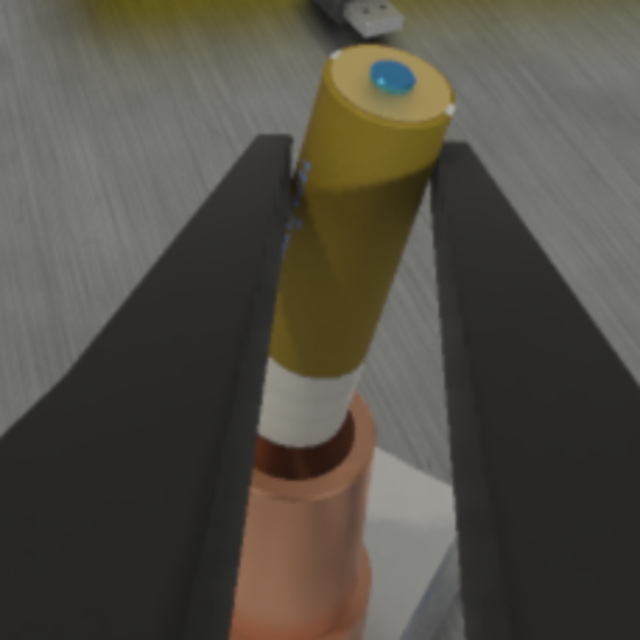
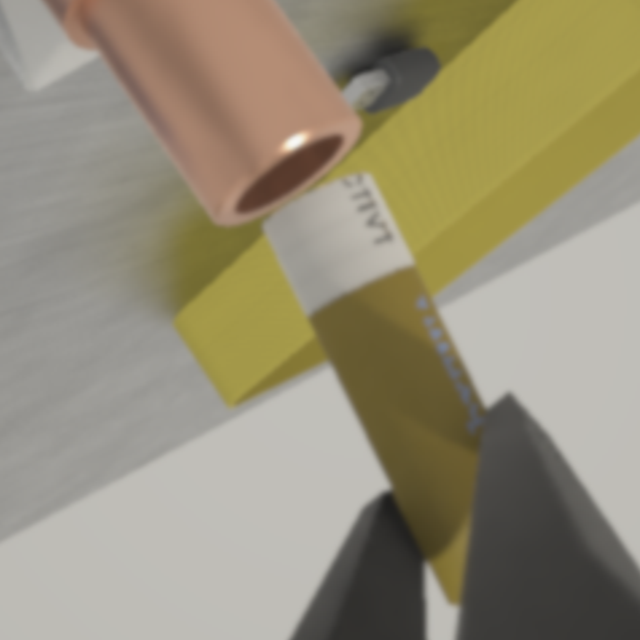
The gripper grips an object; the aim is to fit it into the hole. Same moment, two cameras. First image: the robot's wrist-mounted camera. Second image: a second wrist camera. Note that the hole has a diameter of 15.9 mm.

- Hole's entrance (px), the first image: (292, 426)
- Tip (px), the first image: (289, 400)
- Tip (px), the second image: (315, 199)
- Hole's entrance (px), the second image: (290, 175)
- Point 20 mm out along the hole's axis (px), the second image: (385, 310)
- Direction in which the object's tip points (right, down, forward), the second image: [-0.44, -0.89, 0.07]
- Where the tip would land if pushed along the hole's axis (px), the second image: (296, 171)
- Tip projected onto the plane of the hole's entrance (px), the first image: (287, 422)
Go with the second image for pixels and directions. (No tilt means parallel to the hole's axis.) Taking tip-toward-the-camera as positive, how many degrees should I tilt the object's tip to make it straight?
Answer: -3 degrees
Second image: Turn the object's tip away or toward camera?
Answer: away
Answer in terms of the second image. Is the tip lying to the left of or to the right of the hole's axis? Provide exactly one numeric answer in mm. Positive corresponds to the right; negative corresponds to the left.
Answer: 0.8
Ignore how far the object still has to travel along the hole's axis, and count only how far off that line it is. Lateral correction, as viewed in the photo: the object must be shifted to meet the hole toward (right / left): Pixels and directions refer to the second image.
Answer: Left
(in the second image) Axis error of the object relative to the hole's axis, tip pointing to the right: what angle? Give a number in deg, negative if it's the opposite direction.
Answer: 9
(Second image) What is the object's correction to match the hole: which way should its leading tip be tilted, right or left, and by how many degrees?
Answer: Left, 9 degrees
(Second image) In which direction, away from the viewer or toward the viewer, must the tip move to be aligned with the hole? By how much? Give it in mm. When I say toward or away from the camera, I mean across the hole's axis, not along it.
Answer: 0.4 mm toward
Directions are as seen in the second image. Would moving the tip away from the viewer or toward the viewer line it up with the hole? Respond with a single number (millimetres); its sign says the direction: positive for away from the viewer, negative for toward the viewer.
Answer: -0.4
